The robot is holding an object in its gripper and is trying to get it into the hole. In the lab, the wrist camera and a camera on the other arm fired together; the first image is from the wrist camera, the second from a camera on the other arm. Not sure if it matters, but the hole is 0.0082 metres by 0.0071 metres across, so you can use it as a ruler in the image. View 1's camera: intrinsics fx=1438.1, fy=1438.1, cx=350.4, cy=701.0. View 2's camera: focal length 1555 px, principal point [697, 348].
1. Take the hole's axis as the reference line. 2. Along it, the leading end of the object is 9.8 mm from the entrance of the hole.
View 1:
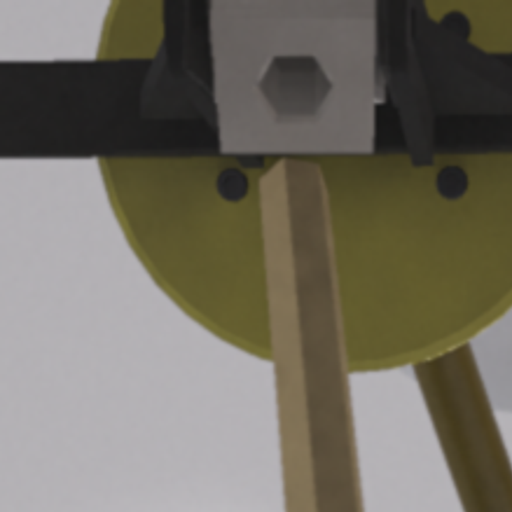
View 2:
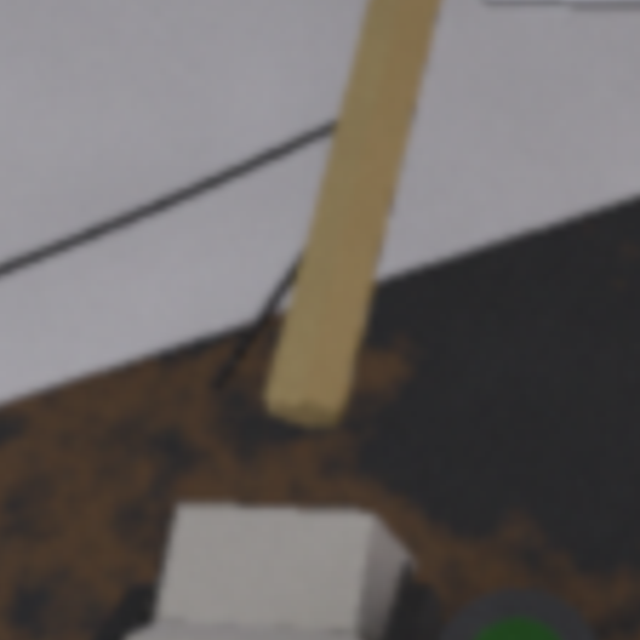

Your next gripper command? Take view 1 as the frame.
Tilt the object's tail end 5 degrees left, pivoting on its tip. Roll it 16 degrees counterclockwise, as seen from its tail end. Move the object 5 mm towards the camera. Then guide it straight in.
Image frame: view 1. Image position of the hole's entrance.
[295, 88]
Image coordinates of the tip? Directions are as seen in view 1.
[293, 183]
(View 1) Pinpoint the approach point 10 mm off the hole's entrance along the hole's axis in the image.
[293, 144]
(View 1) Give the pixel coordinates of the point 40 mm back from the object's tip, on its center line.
[320, 463]
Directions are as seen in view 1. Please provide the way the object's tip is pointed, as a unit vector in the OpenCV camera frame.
[-0.08, -0.84, 0.53]
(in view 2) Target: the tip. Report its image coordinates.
[302, 414]
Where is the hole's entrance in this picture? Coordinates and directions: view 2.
[302, 534]
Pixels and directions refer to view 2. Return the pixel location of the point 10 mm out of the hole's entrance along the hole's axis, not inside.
[319, 431]
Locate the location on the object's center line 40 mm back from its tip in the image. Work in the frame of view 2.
[396, 36]
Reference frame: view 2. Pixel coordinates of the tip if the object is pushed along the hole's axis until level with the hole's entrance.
[284, 519]
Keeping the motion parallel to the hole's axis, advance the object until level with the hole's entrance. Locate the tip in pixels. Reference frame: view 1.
[295, 128]
